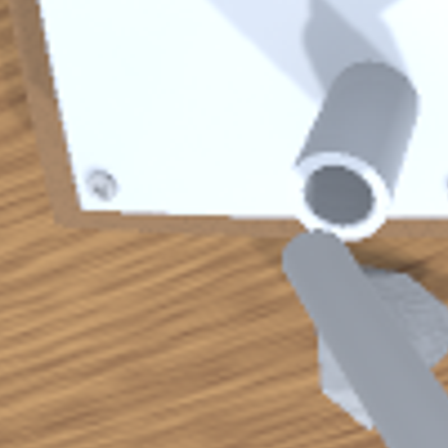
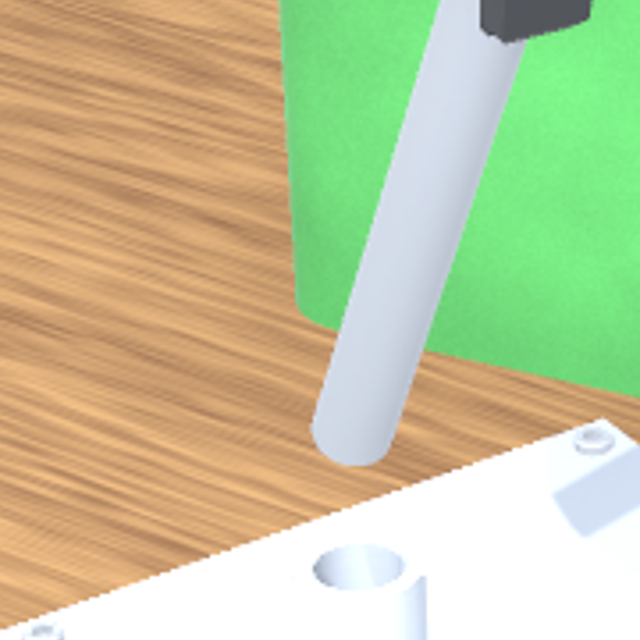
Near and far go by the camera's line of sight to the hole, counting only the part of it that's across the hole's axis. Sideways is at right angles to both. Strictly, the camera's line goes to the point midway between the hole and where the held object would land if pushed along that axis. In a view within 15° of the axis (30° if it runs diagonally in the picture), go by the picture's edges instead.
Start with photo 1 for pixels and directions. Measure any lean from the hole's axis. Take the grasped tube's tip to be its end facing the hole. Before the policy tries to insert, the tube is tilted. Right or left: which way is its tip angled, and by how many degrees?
Left, 25 degrees
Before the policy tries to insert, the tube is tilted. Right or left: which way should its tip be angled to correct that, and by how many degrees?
Right, 25 degrees
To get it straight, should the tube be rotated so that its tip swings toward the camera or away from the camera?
Toward the camera
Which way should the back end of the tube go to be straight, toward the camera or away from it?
Away from the camera, by 11°.
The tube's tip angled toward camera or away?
away
